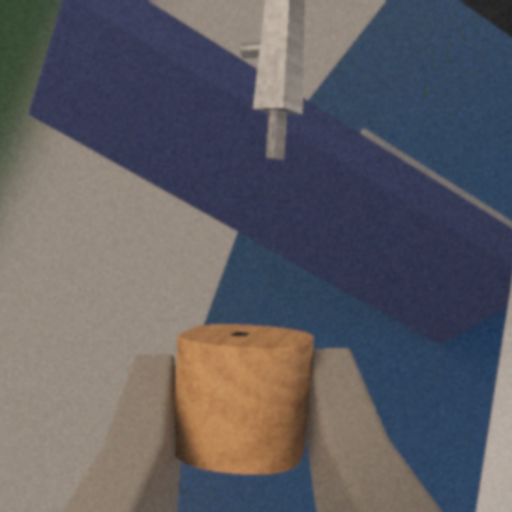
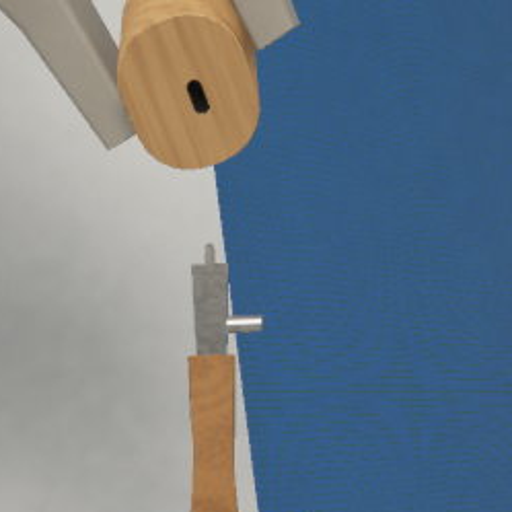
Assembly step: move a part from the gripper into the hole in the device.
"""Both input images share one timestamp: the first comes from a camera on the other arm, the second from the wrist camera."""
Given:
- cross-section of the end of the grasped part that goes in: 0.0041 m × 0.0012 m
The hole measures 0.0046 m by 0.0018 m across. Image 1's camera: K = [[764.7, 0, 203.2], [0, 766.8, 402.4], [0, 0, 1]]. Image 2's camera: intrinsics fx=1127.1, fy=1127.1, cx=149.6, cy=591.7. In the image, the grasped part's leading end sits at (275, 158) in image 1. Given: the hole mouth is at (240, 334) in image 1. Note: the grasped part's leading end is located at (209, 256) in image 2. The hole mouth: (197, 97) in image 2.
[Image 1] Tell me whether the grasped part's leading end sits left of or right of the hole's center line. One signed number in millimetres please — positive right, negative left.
+3.3
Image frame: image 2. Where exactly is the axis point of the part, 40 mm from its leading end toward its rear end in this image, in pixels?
(214, 477)
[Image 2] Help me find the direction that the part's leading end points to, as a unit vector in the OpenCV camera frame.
[0.02, -0.77, 0.64]
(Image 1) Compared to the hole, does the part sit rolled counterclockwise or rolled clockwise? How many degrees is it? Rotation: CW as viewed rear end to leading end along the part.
Clockwise, 18°
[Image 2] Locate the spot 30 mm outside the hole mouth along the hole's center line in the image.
(199, 221)
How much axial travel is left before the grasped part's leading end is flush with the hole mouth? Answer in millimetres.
23.5 mm
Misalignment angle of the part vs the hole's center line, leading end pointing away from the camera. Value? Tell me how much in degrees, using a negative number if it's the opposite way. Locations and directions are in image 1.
0
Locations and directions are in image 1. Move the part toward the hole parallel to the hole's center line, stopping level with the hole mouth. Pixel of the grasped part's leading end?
(264, 327)
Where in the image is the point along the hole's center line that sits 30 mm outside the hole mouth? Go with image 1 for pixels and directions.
(253, 98)
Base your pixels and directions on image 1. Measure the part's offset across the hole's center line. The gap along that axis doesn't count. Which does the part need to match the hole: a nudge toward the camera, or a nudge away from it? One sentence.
It needs a nudge toward the camera.
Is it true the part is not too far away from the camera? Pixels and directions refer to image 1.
No
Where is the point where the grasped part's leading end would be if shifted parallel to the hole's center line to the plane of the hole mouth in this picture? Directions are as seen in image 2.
(207, 159)
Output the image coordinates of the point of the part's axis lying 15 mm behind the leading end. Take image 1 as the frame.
(282, 41)
